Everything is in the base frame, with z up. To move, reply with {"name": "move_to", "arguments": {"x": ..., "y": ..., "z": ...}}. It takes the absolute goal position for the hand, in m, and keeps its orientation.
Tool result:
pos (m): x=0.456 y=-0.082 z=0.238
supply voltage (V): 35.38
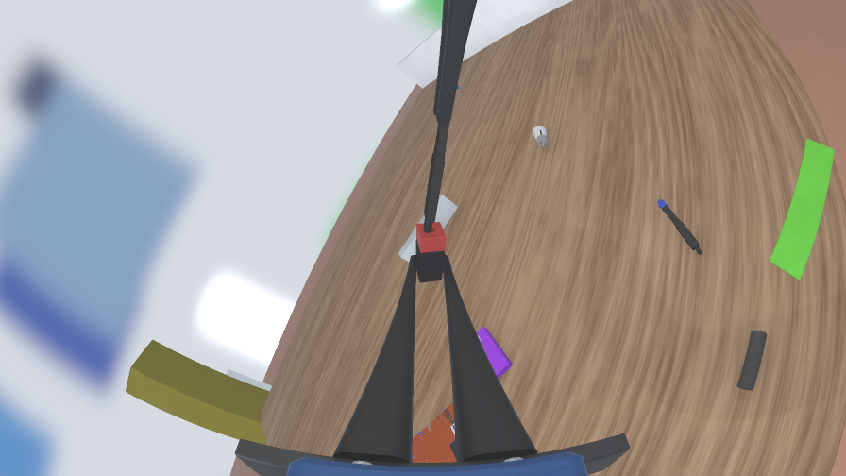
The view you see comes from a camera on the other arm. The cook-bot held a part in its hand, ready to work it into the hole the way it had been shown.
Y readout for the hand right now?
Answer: -0.082 m
